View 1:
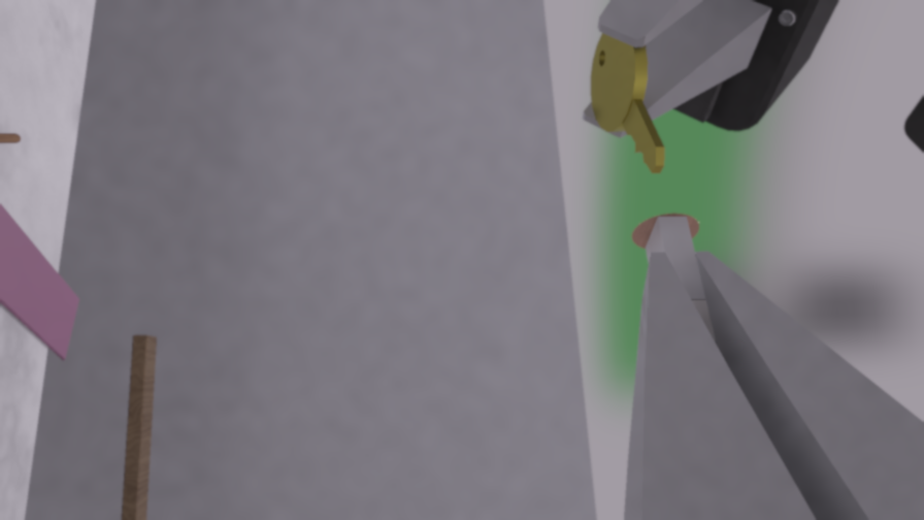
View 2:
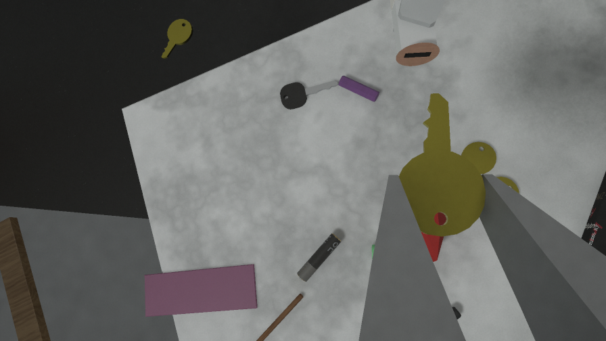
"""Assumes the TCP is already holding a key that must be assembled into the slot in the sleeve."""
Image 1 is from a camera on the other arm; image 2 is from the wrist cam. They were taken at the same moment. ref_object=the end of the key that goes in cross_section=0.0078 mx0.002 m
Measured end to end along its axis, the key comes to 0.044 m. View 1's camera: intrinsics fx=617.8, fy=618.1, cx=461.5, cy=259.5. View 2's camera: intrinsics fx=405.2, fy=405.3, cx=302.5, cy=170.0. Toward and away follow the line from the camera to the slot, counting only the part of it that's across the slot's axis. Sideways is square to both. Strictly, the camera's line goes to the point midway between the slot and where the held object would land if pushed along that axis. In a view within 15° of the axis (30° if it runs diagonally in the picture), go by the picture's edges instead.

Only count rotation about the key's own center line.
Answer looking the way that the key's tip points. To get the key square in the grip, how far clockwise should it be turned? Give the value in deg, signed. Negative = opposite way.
9

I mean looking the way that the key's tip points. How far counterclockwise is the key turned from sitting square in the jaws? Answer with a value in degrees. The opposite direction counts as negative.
9
